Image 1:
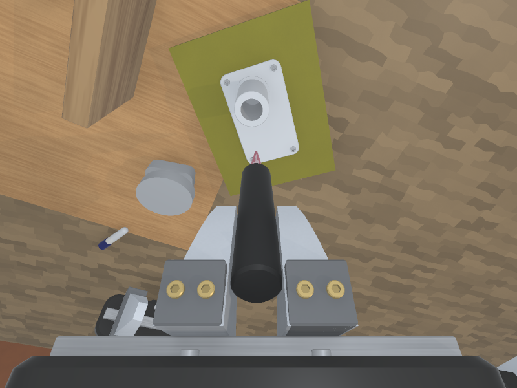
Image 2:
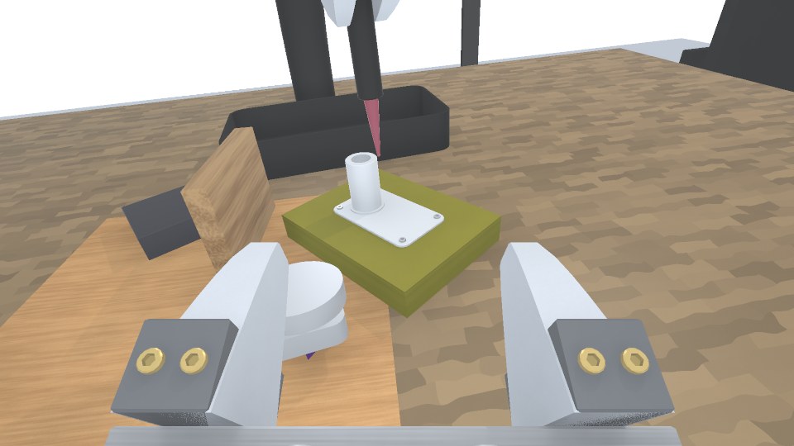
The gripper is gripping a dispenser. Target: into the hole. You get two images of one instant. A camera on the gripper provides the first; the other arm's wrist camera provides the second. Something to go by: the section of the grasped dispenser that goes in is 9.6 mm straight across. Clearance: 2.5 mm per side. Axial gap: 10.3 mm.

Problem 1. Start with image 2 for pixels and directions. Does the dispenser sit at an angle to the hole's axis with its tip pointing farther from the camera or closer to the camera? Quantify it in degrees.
closer, 4.9°

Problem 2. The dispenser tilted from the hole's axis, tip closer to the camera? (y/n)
yes

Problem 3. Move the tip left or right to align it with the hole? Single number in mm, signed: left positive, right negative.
12.6

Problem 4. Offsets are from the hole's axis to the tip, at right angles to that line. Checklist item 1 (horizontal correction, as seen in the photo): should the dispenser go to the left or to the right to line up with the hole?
Left

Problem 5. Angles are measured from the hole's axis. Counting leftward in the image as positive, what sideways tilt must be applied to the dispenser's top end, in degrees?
-1.6°

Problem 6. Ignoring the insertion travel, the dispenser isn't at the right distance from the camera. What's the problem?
It's too close to the camera.
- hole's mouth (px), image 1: (251, 110)
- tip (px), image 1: (256, 152)
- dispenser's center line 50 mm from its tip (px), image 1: (256, 185)
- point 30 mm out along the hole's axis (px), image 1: (250, 125)
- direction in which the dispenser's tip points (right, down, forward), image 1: [-0.01, -0.47, 0.88]
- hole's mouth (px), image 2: (360, 158)
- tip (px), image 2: (378, 155)
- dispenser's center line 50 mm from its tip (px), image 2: (368, 77)
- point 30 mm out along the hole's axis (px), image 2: (355, 118)
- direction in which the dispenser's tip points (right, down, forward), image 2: [0.11, 0.87, 0.49]
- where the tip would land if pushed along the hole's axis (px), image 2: (380, 169)
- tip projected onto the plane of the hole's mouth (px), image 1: (256, 145)
